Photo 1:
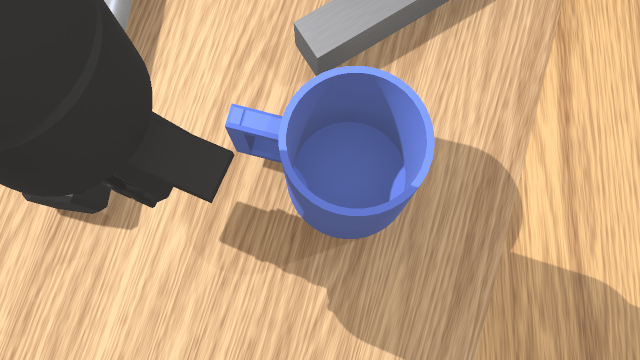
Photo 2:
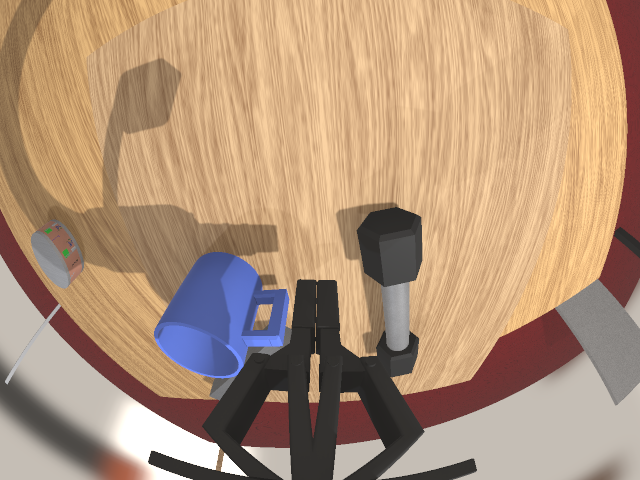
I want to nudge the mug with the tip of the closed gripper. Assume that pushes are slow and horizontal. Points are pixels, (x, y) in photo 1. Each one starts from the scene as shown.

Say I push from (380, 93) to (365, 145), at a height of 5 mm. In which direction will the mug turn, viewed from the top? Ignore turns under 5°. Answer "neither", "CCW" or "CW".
CW

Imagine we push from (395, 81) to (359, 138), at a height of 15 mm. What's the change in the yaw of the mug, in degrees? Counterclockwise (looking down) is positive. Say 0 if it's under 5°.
0

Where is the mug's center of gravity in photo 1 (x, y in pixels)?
(340, 160)

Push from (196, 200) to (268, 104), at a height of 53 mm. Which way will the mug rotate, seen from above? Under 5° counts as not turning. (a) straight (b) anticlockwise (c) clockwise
c

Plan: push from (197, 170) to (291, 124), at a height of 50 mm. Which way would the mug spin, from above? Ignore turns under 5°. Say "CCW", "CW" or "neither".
CW

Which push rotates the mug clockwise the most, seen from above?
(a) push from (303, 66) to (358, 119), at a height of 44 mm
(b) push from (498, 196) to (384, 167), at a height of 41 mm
(a)
